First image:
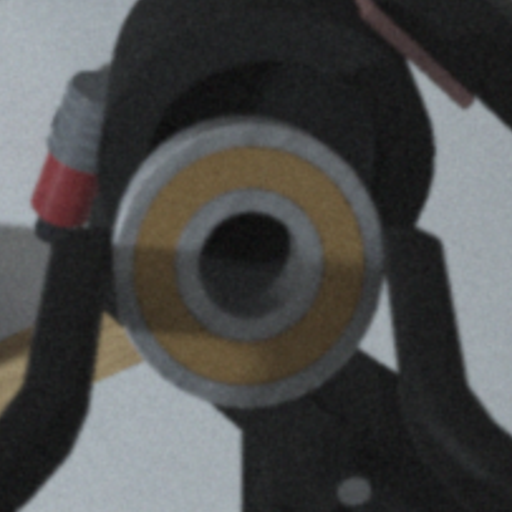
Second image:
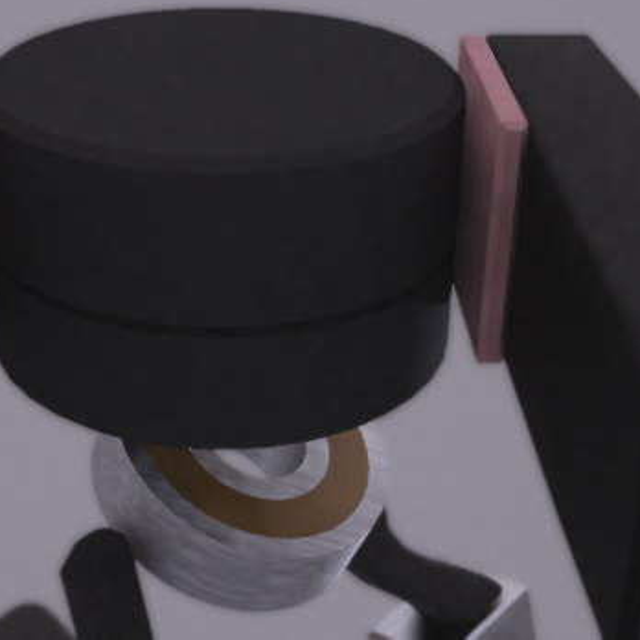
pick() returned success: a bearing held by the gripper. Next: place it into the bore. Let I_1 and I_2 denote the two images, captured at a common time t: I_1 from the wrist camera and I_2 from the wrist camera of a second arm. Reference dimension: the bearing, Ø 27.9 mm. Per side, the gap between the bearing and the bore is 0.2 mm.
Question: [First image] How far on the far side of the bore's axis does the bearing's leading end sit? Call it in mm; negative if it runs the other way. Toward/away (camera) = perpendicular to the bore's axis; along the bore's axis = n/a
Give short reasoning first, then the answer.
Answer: The first image: leading end at (242, 245), bore at (267, 167)
The second image: leading end at (255, 433), bore at (220, 319)
Let g be the gap along the axis, d the offset away from the first image's camera, and s the offset to the right in the first image
s ≈ -3.8 mm
In the first image it looks 7.8 mm out along the axis: 0.54 g + 0.84 d + 0.02 s = 7.8
In the second image it looks 10.8 mm out along the axis: 0.87 g + 0.36 d + 0.32 s = 10.8
Solving: g = 13.5 mm, d = 0.7 mm
Answer: 0.7
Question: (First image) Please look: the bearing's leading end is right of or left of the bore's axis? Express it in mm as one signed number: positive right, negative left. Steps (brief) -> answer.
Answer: Leading end at (242, 245), bore at (267, 167)
Gap along the axis ≈ 13.4 mm
Pushed straight in, it lands at (237, 176)
Its miss has a component of 31.2 px left
Scale that way ≈ 8.31 px/mm
Offset = 31.2 / 8.31 = 3.8 mm
Answer: -3.8
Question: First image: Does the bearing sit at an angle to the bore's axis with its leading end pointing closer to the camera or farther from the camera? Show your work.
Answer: If it were straight, the bearing would be seen about 36° from end-on
It's seen about 13° from end-on
Its rear end leans 36 - 13 = 23° closer to the camera, so its leading end points farther from the camera
Answer: farther
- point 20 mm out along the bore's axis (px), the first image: (280, 275)
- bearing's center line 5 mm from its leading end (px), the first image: (246, 255)
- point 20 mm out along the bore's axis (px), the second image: (220, 502)
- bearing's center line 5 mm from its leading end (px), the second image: (237, 465)
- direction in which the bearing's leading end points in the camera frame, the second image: [0.33, -0.76, -0.56]
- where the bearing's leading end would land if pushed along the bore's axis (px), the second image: (256, 309)
